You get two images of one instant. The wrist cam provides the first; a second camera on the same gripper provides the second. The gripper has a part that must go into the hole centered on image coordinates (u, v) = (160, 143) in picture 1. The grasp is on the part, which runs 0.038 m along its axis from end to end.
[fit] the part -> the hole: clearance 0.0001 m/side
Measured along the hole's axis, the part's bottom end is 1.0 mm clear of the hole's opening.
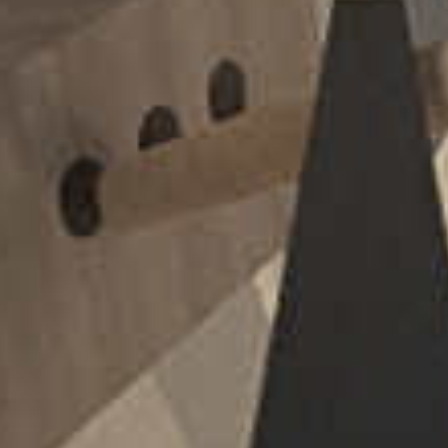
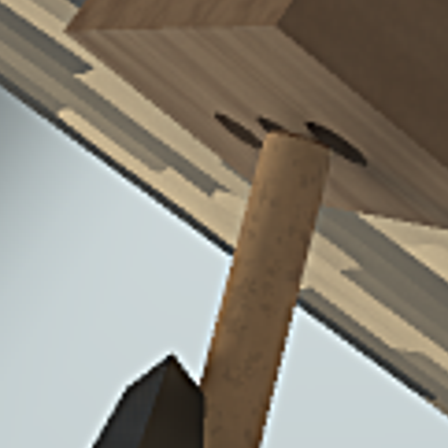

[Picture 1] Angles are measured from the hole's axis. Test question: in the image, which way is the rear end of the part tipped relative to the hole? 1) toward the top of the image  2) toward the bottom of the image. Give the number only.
1

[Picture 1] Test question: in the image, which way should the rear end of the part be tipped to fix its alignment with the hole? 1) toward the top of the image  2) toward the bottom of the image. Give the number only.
2

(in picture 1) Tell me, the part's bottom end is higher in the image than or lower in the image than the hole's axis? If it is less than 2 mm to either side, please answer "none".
lower

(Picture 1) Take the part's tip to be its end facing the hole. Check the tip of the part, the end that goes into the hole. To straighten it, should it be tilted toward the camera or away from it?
Toward the camera

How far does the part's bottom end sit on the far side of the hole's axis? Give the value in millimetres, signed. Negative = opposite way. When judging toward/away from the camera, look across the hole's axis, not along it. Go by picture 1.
-7

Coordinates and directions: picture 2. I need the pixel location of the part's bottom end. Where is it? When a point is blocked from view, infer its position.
[300, 140]

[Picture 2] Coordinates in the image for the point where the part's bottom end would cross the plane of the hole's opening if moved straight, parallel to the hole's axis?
[306, 130]

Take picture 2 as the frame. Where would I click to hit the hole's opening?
[286, 137]

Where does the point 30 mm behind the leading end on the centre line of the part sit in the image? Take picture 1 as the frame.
[388, 106]

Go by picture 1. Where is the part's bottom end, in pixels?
[123, 199]

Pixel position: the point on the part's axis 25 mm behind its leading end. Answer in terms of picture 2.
[227, 425]

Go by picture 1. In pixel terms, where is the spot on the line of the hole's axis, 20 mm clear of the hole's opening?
[360, 144]

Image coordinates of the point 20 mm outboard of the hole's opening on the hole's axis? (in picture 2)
[167, 320]

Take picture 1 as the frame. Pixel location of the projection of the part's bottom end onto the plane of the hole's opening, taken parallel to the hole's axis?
[113, 199]
